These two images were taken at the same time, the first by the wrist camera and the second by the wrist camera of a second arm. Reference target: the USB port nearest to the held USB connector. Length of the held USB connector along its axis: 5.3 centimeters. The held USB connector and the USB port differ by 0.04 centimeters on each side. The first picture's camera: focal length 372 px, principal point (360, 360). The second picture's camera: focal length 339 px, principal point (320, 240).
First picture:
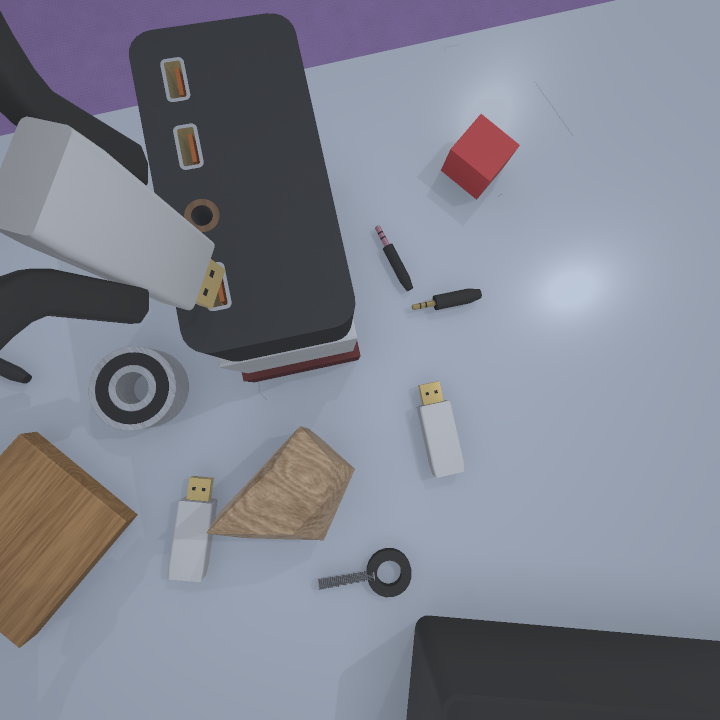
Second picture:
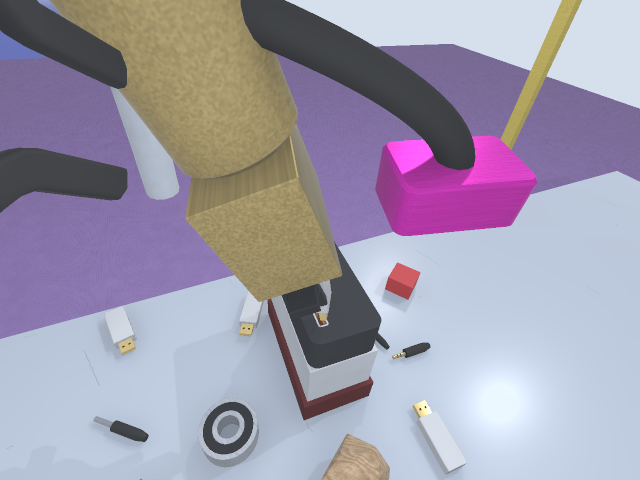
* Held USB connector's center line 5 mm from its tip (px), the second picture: (323, 308)
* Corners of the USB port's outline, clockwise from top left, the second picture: (313, 311), (320, 309), (327, 324), (320, 326)
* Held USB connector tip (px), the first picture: (212, 287)
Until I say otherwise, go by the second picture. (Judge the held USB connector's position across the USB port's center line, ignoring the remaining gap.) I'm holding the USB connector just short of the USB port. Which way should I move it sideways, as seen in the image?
Left.
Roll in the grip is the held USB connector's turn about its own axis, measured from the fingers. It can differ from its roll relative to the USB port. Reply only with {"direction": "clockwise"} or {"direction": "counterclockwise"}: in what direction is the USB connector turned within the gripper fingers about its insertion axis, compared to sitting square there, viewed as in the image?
{"direction": "clockwise"}
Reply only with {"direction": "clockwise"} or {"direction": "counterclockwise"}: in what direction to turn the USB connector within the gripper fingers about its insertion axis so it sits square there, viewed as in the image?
{"direction": "counterclockwise"}
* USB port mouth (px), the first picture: (215, 286)
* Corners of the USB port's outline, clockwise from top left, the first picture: (203, 268), (220, 265), (228, 304), (211, 307)
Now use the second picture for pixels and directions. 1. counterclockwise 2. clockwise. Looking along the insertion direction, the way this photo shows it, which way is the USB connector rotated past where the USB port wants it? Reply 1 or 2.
2
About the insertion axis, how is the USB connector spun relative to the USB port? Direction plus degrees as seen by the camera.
CW 29°
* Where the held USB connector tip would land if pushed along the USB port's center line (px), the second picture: (323, 320)
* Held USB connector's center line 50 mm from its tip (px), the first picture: (44, 185)
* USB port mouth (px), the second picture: (320, 317)
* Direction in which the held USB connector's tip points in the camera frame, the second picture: [0.12, 0.75, 0.65]
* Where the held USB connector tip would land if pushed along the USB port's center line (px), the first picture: (221, 295)
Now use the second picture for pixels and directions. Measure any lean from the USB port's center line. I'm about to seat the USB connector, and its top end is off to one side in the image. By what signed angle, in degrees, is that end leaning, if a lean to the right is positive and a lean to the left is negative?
-10°
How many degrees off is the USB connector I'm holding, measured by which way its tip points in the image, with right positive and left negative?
10°
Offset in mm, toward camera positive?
2 mm
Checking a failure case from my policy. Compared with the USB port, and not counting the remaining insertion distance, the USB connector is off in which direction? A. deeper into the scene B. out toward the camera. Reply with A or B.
B
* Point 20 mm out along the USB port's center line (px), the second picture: (322, 299)
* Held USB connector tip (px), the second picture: (324, 313)
